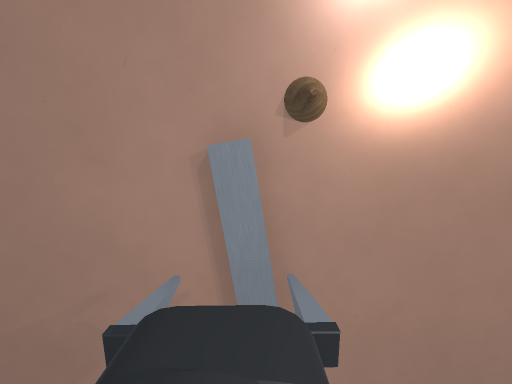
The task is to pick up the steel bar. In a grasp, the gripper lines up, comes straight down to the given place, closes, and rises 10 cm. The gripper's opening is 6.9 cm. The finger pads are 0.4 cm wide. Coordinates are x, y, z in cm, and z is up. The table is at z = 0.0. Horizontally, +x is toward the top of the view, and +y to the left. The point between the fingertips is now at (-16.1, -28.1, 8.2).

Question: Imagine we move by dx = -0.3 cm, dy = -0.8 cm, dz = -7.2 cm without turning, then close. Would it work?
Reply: Yes

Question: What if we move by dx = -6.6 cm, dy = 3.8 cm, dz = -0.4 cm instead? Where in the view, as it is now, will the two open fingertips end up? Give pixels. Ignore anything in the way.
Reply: (134, 360) and (231, 359)

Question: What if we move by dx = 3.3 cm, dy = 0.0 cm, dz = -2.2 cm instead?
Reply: (188, 219) and (283, 218)

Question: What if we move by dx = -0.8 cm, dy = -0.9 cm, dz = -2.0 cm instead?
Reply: (201, 272) and (294, 271)
